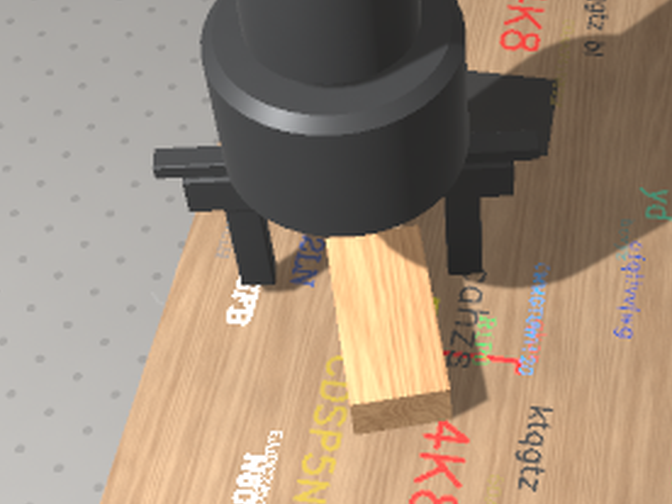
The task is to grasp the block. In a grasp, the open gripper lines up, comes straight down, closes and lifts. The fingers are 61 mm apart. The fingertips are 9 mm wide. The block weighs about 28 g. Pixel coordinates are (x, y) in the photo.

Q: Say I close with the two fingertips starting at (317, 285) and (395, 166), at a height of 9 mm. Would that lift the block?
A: No.
